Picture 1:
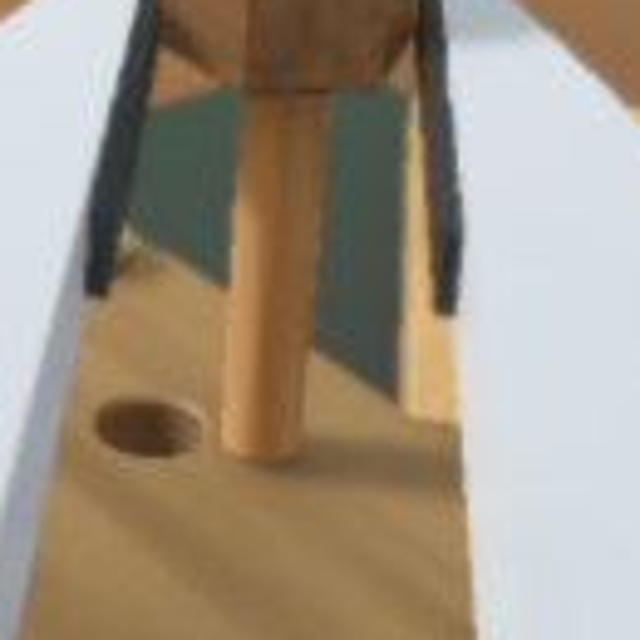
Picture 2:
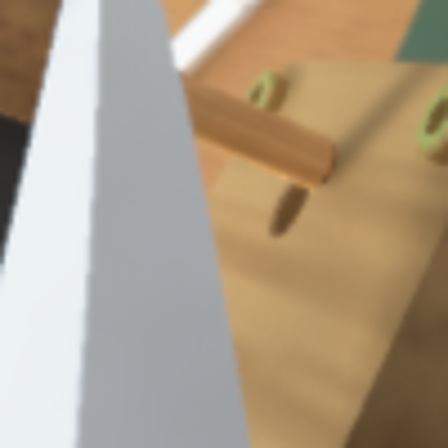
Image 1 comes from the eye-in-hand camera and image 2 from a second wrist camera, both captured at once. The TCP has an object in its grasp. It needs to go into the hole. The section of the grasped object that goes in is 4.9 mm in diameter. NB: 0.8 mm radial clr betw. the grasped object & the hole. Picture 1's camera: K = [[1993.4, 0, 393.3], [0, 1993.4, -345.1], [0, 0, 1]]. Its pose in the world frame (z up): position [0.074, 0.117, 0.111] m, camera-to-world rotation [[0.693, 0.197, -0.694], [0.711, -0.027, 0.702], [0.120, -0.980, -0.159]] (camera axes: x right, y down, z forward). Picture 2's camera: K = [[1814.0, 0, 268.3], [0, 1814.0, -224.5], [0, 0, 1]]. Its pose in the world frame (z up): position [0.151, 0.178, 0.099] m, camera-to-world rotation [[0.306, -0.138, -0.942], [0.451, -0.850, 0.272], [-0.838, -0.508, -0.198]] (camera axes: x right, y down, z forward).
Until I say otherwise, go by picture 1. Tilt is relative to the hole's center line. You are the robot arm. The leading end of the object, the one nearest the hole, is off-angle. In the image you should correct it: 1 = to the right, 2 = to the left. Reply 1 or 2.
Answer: 2
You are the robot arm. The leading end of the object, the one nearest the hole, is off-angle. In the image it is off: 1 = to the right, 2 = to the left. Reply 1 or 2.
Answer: 1
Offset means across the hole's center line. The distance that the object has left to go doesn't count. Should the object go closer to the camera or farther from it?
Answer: Farther
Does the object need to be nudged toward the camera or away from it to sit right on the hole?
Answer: Away from it
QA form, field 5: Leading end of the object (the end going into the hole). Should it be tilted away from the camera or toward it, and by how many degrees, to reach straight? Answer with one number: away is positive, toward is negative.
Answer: -5°
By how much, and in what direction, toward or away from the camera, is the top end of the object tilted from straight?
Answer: 5° toward the camera
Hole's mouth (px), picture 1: (151, 424)
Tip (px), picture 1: (261, 445)
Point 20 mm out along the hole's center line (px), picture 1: (185, 115)
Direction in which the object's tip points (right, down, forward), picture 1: [-0.07, 0.97, 0.25]
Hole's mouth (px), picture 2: (290, 202)
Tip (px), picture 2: (327, 166)
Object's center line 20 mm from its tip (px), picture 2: (130, 81)
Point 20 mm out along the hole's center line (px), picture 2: (105, 99)
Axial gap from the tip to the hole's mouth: 0.3 mm
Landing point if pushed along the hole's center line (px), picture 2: (330, 168)
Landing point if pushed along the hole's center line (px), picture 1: (261, 450)
